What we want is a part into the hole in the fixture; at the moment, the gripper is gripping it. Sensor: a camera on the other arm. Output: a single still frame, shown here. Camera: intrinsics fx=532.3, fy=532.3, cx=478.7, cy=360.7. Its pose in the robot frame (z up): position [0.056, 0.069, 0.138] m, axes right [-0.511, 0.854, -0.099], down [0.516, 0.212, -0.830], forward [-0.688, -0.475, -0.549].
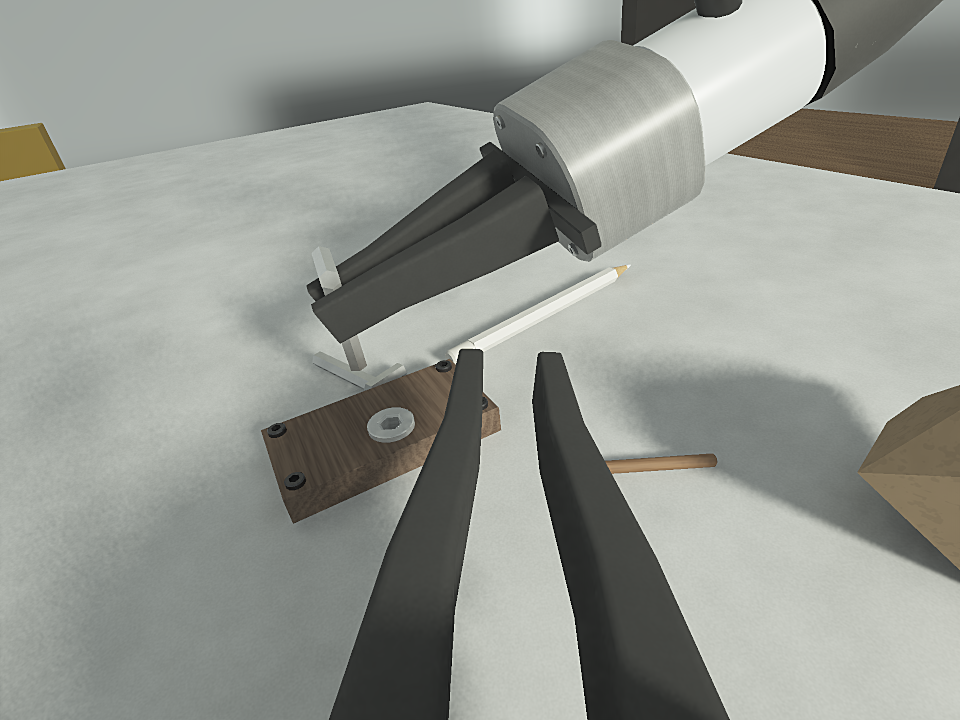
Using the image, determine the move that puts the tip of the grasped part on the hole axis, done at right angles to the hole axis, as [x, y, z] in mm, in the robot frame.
[15.7, 27.6, 0.0]
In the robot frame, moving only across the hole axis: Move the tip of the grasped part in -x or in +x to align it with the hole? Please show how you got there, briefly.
Move right ≈ 6.4 mm, along [-0.75, 0.66, 0.00]
Move away from the camera ≈ -31.1 mm, along [-0.66, -0.75, 0.00]
x: 6.4 × -0.75 + -31.1 × -0.66 = 15.7 mm
Answer: +x
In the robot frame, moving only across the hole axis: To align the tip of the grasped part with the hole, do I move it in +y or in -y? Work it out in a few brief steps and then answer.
Move right ≈ 6.4 mm, along [-0.75, 0.66, 0.00]
Move away from the camera ≈ -31.1 mm, along [-0.66, -0.75, 0.00]
y: 6.4 × 0.66 + -31.1 × -0.75 = 27.5 mm
Answer: +y
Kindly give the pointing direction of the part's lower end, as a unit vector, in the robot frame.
[-0.12, -0.07, -0.99]
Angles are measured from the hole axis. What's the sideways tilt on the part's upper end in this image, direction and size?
Left, 2°
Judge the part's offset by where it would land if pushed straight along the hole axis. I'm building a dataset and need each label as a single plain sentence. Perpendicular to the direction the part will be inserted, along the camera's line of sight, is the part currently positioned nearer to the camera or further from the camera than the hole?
It is positioned further from the camera.
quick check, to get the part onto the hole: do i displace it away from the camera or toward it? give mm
toward the camera, 31.1 mm
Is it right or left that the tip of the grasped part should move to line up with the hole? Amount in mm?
Right, 6.4 mm
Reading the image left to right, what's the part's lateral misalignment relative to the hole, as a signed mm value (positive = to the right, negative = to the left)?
-6.4 mm
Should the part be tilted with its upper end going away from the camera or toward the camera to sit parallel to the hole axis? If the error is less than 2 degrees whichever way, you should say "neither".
Away
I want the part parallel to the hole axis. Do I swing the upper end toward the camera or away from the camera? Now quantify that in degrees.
Away, 7 degrees
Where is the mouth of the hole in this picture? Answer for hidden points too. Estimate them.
[390, 421]
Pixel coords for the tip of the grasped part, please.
[358, 366]
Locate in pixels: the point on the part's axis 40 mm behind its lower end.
[331, 283]
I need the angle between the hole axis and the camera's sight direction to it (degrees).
52 degrees
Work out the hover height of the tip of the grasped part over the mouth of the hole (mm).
7.6 mm
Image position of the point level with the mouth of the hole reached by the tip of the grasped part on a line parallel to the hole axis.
[362, 381]
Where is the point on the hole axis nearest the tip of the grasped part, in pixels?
[386, 405]
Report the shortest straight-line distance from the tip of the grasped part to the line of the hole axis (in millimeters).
31.8 mm
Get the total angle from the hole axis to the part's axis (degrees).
8 degrees
